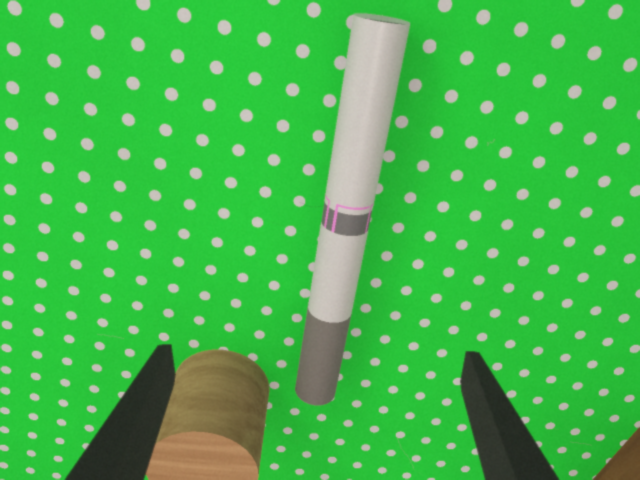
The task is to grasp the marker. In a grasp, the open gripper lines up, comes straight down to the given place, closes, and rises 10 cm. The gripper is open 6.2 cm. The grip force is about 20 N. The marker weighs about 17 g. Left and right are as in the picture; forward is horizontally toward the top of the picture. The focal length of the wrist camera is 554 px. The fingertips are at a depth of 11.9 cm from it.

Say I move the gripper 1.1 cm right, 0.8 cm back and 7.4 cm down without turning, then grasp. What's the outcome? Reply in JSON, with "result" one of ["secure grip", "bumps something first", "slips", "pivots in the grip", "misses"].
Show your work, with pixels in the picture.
Open fingertips: (262, 232) and (445, 236)
Their height above the table: 0.8 cm
Way in: clear.
The fingers overlap it by 0.9 cm from their tips.
Width at the pads: 1.6 cm
Once gripped, the pads press on it about 5° from head-on.
Weight: about 17 g
Center of mass: (342, 238), 0.1 cm horizontally from the middle of where it's gripped
The pads can hold that.
Answer: {"result": "secure grip"}

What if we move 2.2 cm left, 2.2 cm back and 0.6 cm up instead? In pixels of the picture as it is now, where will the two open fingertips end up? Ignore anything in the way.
(83, 451) and (359, 457)

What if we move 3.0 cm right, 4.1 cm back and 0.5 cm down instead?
(314, 472) and (556, 478)

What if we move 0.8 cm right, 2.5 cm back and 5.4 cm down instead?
(248, 308) and (440, 312)
